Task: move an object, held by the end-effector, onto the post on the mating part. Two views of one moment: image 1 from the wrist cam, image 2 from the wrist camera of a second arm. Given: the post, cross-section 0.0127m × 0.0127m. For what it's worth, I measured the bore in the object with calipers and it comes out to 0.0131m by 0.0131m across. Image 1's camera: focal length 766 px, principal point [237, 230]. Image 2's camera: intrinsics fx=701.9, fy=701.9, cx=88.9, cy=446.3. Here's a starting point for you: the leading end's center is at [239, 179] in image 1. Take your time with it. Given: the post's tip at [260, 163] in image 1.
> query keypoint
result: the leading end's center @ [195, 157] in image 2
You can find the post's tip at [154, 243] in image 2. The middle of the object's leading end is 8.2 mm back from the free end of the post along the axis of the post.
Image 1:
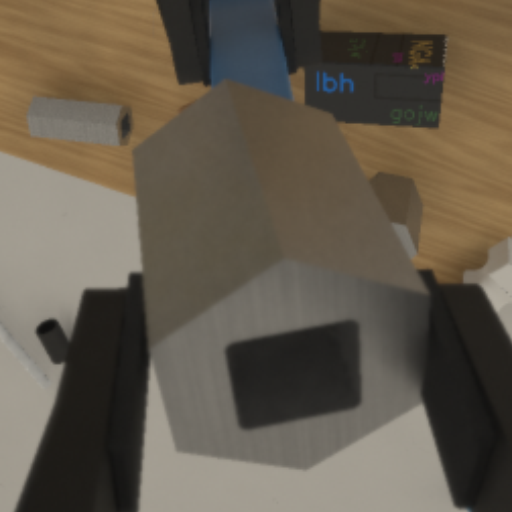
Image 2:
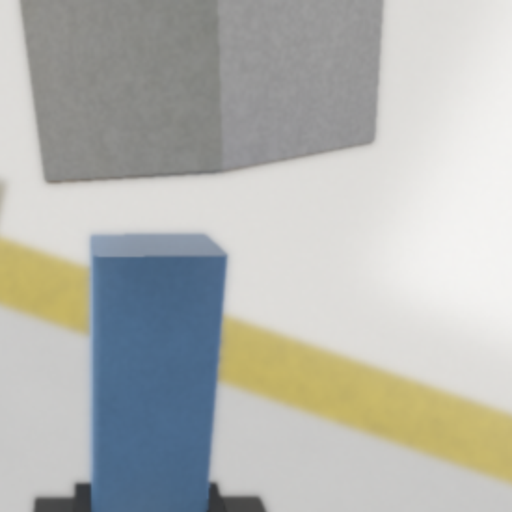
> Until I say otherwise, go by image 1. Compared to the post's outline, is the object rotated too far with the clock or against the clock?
with
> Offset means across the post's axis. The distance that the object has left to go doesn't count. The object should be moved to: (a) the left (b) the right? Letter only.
b
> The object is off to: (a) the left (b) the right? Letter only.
a
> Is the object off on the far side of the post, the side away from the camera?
No
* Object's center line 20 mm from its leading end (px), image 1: [265, 269]
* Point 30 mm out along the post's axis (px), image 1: [276, 300]
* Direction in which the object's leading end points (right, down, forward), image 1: [-0.15, -0.59, 0.80]
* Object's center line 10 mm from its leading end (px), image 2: [189, 30]
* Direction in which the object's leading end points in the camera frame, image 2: [0.12, 0.89, 0.44]
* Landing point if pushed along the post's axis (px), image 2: [189, 249]
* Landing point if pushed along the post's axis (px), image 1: [236, 148]
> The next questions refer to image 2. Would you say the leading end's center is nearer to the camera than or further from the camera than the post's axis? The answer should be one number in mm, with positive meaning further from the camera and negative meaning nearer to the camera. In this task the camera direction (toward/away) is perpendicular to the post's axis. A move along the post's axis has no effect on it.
-2.8
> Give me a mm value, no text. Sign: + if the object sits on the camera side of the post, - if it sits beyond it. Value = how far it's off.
2.8
